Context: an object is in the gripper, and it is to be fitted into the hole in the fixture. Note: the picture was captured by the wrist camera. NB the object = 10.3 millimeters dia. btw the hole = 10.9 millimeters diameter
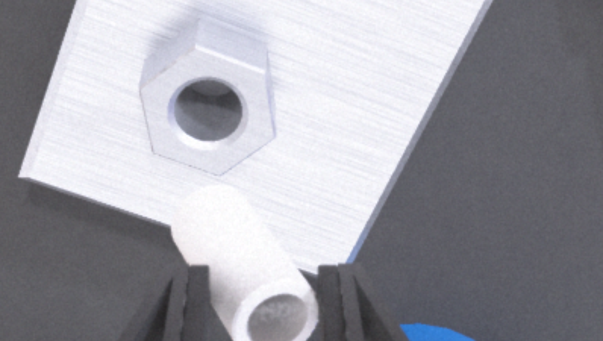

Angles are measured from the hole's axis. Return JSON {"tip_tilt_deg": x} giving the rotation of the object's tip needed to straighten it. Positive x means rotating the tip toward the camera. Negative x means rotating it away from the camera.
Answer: {"tip_tilt_deg": 3}
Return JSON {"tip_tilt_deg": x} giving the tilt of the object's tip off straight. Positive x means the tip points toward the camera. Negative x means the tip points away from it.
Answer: {"tip_tilt_deg": -3}
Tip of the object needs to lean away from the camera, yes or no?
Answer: No
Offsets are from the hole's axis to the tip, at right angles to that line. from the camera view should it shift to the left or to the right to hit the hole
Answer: to the left
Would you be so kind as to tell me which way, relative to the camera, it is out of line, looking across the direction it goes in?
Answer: Toward the camera
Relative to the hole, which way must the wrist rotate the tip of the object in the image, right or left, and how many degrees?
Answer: Right, 21 degrees
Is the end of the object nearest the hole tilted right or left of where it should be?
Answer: left
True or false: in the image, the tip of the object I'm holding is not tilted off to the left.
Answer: False
